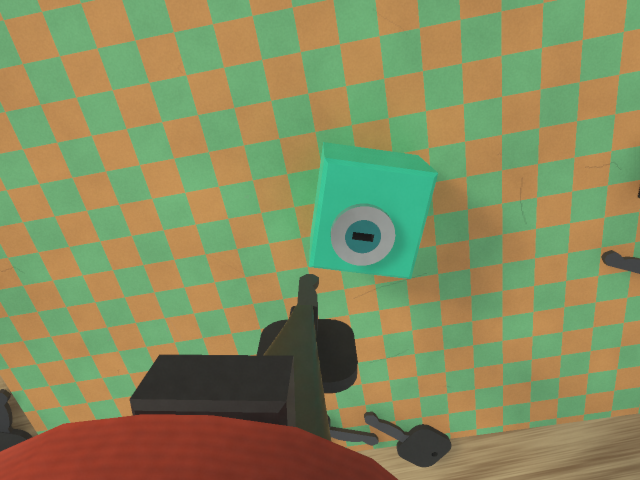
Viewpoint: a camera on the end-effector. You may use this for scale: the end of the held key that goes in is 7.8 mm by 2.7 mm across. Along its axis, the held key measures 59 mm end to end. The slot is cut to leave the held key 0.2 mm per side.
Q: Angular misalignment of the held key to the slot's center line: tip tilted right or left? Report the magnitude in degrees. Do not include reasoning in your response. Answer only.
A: 0 deg

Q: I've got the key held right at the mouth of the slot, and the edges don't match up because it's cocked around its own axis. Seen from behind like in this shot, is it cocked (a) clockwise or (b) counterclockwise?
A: b

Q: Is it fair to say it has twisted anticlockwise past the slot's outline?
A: Yes

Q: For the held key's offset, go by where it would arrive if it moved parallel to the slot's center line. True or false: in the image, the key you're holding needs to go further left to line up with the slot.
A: False

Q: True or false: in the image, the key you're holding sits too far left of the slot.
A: True

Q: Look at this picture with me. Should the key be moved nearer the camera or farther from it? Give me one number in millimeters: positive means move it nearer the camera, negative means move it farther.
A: +14 mm
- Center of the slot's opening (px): x=363, y=236
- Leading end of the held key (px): x=309, y=276
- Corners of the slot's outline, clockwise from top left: x=353, y=231, x=374, y=234, x=372, y=241, x=351, y=239
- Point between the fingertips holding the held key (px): x=305, y=332
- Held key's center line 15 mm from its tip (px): x=309, y=297
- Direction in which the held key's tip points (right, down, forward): [-0.01, -0.40, 0.92]
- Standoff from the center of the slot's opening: 2 mm
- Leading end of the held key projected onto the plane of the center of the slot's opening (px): x=309, y=273
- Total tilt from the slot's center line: 0 deg
